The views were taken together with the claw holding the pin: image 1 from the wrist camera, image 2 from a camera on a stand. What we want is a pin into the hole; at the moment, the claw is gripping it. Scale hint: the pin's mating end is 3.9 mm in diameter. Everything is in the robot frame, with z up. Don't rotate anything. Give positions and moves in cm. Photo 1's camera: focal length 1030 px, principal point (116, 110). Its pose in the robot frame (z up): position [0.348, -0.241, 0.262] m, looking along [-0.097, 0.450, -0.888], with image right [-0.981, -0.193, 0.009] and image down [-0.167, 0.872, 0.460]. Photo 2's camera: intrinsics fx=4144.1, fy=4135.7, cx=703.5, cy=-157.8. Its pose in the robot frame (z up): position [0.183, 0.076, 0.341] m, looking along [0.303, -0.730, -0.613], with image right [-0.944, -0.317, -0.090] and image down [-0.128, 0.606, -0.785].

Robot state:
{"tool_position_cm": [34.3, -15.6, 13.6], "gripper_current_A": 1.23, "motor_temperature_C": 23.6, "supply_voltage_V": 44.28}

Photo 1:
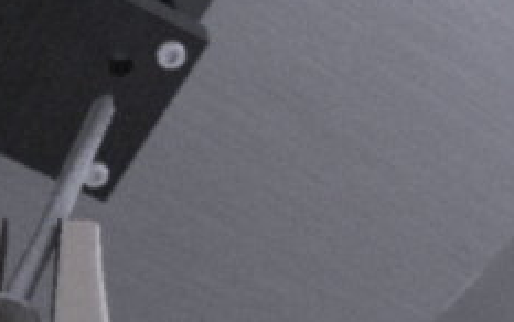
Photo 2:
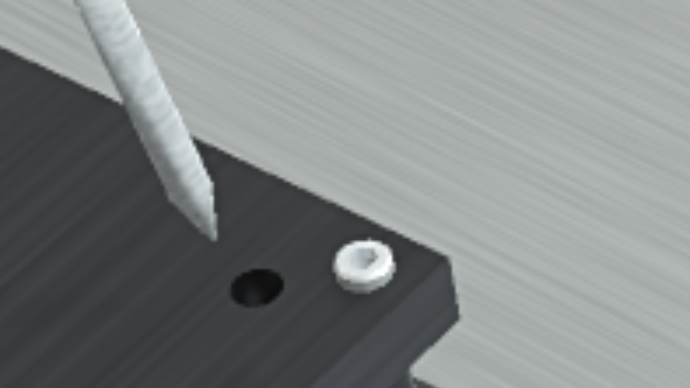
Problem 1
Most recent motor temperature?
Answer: 23.6 C
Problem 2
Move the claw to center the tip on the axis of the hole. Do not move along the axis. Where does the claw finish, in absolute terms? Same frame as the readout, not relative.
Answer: [34.1, -15.9, 13.6]
